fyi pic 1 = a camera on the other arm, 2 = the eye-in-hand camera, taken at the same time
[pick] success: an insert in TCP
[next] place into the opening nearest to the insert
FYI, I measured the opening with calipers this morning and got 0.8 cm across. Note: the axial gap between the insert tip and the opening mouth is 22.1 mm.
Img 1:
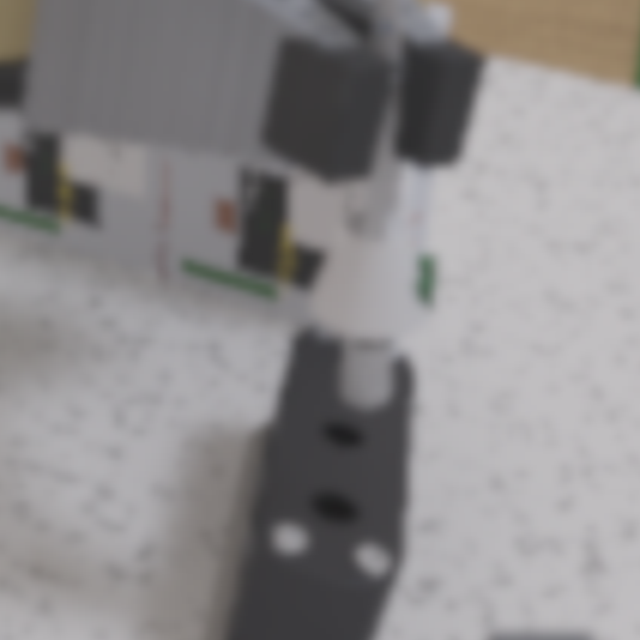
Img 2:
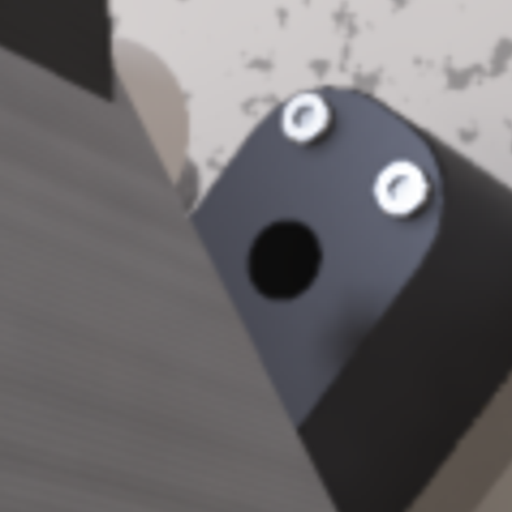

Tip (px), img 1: (364,393)
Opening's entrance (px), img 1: (334,507)
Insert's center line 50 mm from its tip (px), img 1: (384,82)
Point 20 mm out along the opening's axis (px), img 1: (367,403)
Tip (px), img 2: (163,187)
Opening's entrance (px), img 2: (283,259)
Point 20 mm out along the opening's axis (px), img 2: (163,198)
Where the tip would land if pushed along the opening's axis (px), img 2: (297,256)
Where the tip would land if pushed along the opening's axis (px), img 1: (328,510)
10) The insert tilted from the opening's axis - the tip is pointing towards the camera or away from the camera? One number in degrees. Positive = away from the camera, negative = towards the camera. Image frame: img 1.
+6
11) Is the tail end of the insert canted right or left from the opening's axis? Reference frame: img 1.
Left
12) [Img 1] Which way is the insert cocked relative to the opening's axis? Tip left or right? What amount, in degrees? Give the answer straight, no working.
Right, 10 degrees
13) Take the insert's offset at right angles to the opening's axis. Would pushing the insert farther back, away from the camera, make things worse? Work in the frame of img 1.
No
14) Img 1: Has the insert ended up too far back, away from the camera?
No
